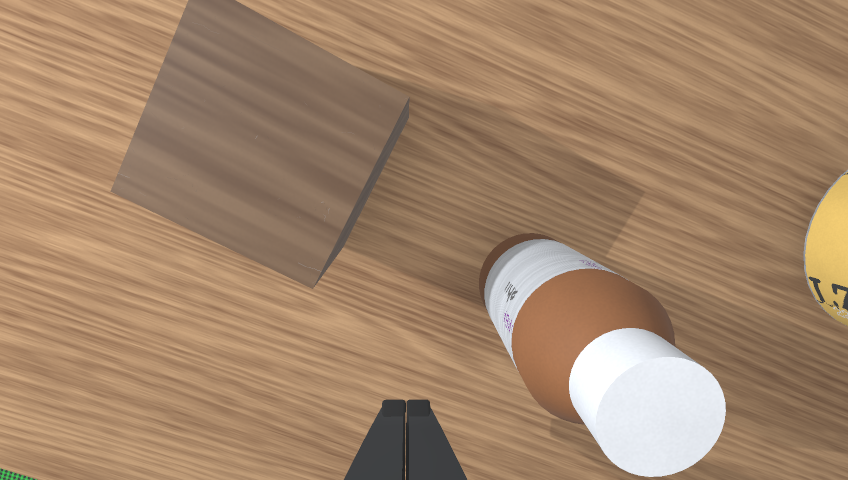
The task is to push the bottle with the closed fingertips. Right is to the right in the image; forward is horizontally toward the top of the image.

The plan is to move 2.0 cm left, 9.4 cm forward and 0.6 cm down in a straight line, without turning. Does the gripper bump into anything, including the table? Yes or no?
Yes
